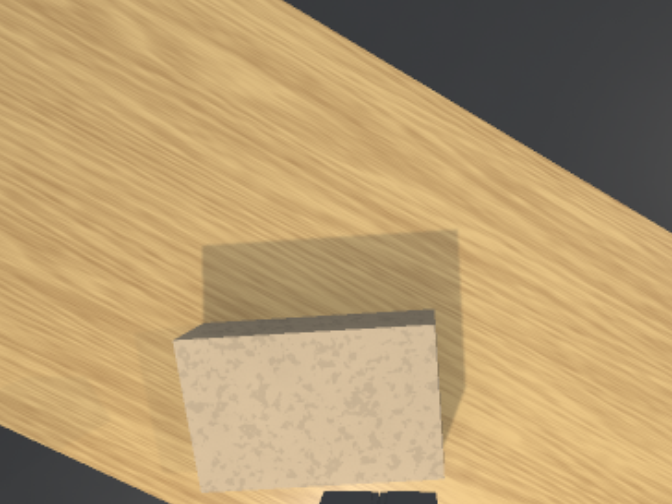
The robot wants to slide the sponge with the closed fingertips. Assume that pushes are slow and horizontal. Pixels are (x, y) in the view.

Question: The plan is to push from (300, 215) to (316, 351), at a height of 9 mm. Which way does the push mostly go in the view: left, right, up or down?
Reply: down

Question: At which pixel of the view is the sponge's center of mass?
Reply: (320, 398)

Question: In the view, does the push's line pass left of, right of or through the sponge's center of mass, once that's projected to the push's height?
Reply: Through it

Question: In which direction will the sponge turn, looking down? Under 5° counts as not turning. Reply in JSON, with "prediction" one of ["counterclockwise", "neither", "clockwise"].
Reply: {"prediction": "neither"}
